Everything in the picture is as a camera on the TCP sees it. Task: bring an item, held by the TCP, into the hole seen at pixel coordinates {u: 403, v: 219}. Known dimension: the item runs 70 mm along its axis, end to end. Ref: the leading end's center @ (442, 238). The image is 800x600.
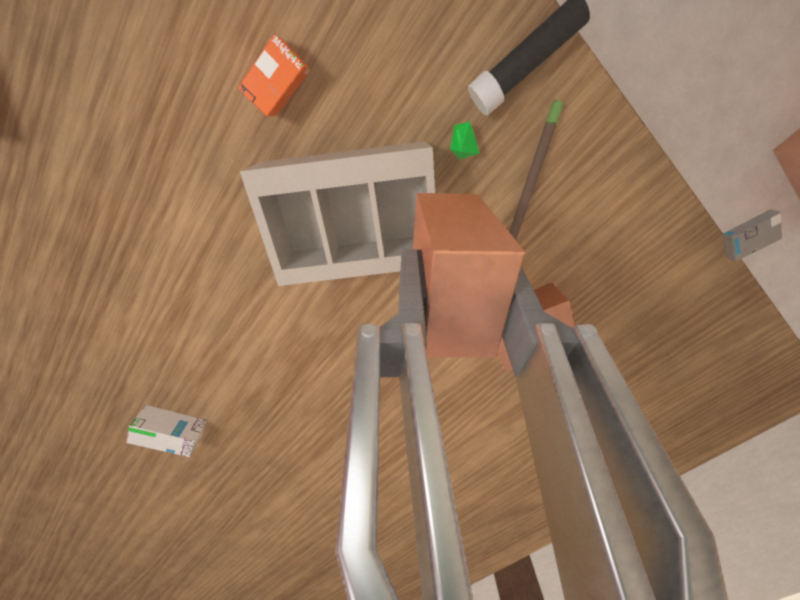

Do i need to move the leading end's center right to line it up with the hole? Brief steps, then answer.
Leading end at (442, 238), hole at (403, 219)
Gap along the axis ≈ 40.1 mm
Pushed straight in, it lands at (432, 218)
Its miss has a component of 27.6 px right
Scale that way ≈ 1.5 px/mm
Offset = 27.6 / 1.5 = 18.4 mm
Answer: no
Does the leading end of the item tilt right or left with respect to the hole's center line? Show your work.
Leading end at (442, 238)
50 mm back along its center line: (458, 284)
If it were straight, that would be at (460, 277)
The difference has a component of 3.4 px left
At about 2.32 px/mm, that's 3.4 / 2.32 = 1.5 mm
Its rear end leans asin(1.5 / 50) = 2° that way, so its leading end points right
Answer: right
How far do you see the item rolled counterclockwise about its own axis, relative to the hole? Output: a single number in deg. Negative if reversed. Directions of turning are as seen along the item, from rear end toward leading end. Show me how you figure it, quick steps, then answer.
Across its leading end, its midline runs from (414, 237) to (469, 238)
Matched to the hole, that would run from (414, 241) to (469, 235)
So it's rolled about 8° clockwise
Answer: -8
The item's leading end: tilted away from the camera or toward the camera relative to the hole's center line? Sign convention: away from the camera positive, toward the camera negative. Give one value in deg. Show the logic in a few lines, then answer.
Leading end at (442, 238)
50 mm back along its center line: (458, 284)
If it were straight, that would be at (460, 277)
The difference has a component of 6.3 px away from the camera
At about 1.99 px/mm, that's 6.3 / 1.99 = 3.2 mm
Its rear end leans asin(3.2 / 50) = 4° that way, so its leading end points toward the camera
Answer: -4
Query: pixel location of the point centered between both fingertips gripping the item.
(454, 269)
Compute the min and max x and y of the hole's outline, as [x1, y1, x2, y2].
[373, 175, 431, 257]
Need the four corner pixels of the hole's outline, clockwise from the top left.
(373, 182), (425, 175), (431, 251), (384, 257)
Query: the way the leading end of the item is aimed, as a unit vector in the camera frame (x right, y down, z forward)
[-0.04, -0.56, 0.83]
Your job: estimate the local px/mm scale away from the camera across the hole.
1.5
